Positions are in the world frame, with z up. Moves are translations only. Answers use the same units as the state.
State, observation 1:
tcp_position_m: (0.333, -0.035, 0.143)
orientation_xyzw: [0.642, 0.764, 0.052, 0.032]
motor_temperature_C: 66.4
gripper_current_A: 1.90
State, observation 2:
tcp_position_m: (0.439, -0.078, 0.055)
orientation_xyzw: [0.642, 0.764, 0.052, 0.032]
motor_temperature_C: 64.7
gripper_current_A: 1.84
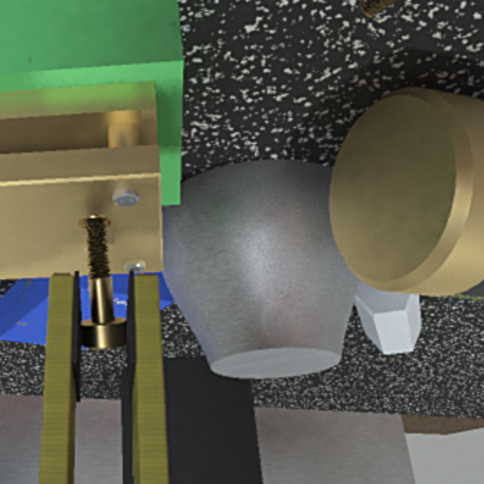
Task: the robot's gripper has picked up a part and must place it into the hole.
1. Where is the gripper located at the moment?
(0.439, -0.078, 0.055)
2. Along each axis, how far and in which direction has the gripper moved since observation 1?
(0.106, -0.043, -0.088)
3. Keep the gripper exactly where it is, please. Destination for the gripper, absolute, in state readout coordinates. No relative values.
(0.439, -0.078, 0.055)
